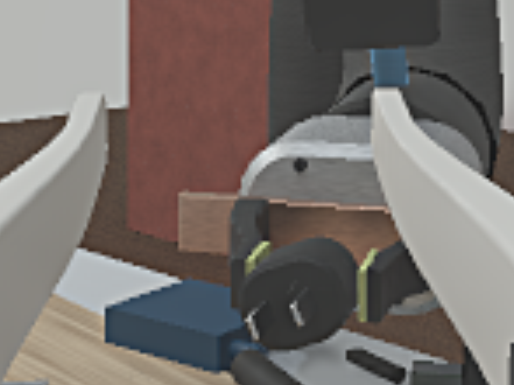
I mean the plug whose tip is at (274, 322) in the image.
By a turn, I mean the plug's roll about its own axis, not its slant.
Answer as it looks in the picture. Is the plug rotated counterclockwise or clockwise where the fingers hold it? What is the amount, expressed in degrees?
22° counterclockwise
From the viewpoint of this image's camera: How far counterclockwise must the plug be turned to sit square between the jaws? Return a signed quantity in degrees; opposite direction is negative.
-22
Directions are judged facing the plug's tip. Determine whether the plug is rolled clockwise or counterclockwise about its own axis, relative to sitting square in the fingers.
Counterclockwise
